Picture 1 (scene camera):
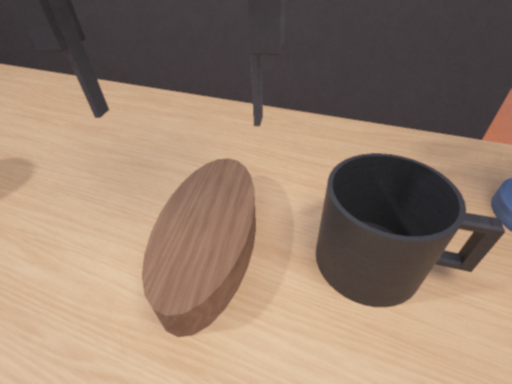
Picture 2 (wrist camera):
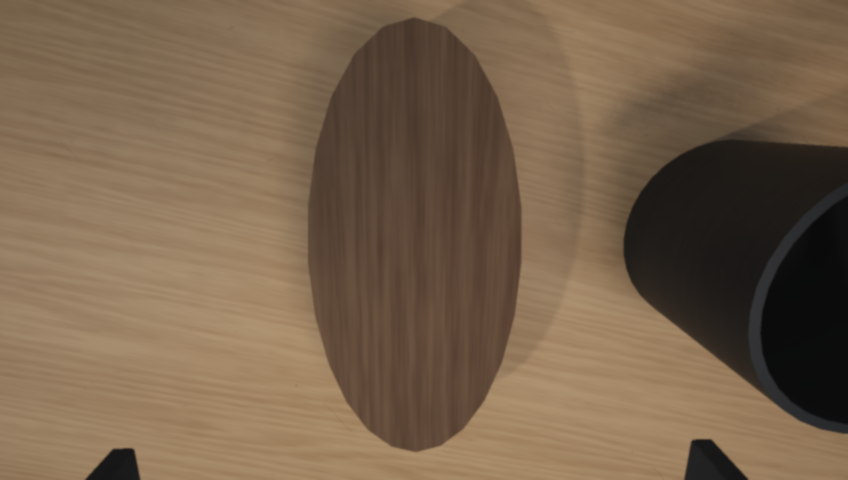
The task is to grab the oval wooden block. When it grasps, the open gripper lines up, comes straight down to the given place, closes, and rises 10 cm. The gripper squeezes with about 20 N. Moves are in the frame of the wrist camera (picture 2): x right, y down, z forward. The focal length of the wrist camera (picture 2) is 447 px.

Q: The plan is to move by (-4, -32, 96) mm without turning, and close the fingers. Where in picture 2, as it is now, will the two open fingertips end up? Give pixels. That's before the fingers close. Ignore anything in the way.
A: (285, 263) and (533, 261)

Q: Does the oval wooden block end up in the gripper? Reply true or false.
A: true

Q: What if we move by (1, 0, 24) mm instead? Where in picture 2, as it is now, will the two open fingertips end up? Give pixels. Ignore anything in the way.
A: (211, 420) and (631, 414)

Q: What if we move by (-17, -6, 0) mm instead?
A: (43, 438) and (590, 429)

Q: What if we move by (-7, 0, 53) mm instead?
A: (230, 379) and (556, 375)
